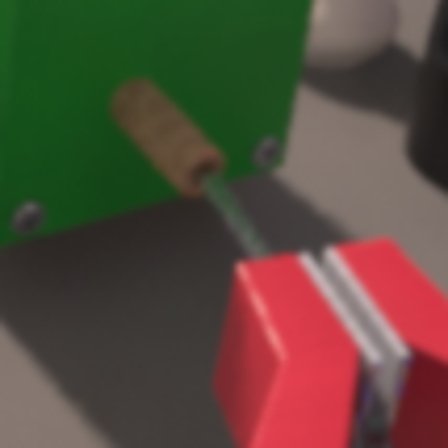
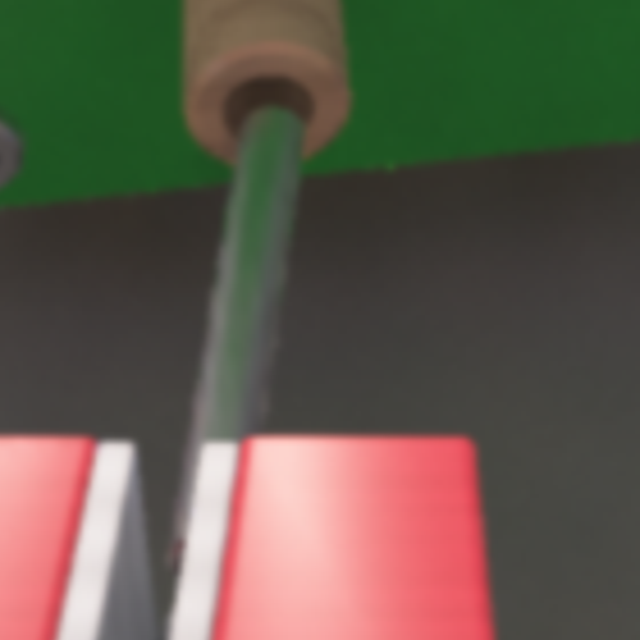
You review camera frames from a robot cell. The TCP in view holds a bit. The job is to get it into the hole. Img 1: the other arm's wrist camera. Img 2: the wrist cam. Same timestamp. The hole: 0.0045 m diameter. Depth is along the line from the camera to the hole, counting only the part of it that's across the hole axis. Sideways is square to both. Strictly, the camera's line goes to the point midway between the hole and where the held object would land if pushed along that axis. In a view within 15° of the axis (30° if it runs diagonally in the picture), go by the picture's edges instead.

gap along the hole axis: 1.3 mm
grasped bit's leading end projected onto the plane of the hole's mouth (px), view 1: (204,174)
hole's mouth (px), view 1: (202,175)
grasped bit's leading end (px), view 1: (209,179)
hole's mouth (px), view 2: (268,111)
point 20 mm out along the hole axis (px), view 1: (285,262)
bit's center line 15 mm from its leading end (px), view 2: (235,374)
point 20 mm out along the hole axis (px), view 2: (287,437)
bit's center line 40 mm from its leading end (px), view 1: (346,385)
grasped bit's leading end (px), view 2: (273,127)
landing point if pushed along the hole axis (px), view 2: (272,109)
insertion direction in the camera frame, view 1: [-0.47, -0.44, 0.76]

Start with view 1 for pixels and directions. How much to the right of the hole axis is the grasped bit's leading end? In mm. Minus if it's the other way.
0.2

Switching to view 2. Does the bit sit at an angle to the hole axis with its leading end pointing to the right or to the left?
right
